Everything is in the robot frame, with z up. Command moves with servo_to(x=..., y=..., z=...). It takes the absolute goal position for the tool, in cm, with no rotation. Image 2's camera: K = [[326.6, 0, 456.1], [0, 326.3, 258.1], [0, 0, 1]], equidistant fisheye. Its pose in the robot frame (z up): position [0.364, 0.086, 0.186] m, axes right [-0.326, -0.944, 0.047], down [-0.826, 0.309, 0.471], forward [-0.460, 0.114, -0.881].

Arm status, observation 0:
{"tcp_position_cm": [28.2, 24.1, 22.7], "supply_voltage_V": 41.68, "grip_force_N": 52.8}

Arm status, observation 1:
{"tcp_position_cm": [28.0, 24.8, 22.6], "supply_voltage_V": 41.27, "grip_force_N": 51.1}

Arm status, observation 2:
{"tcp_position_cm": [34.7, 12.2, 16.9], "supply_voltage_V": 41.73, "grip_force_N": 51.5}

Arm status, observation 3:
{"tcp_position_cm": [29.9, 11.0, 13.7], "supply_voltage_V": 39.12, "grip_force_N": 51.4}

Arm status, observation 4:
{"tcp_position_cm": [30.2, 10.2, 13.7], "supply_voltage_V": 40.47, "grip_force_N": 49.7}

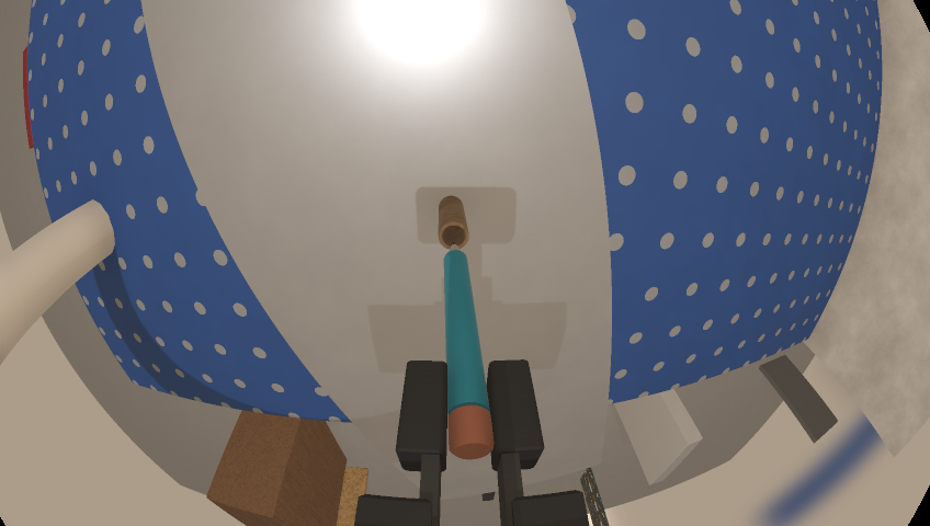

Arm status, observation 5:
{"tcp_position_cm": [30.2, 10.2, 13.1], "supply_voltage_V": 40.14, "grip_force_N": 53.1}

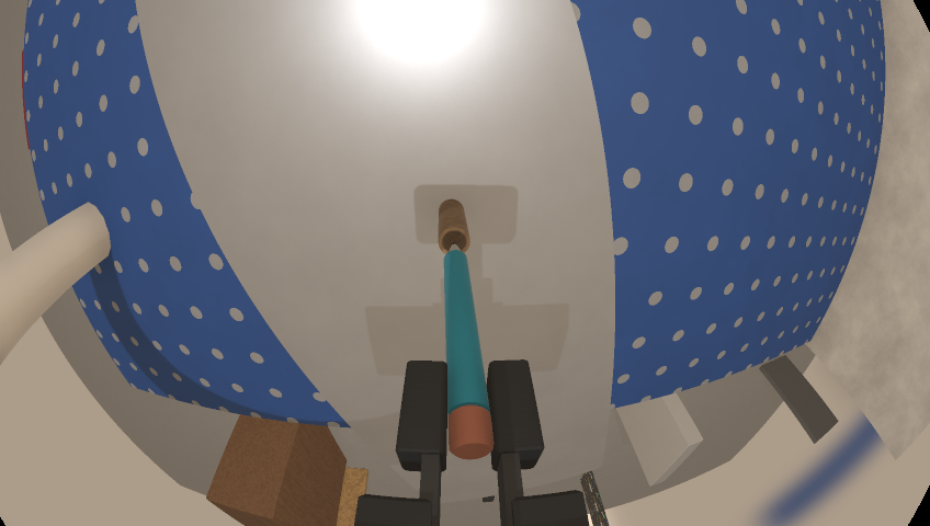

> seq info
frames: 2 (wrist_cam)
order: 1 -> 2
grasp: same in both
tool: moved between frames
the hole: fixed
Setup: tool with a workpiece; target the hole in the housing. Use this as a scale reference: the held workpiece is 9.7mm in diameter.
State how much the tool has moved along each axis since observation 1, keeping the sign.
[2.2, -14.6, -9.5]
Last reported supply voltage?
40.14 V
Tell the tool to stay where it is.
servo_to(x=30.2, y=10.2, z=13.1)
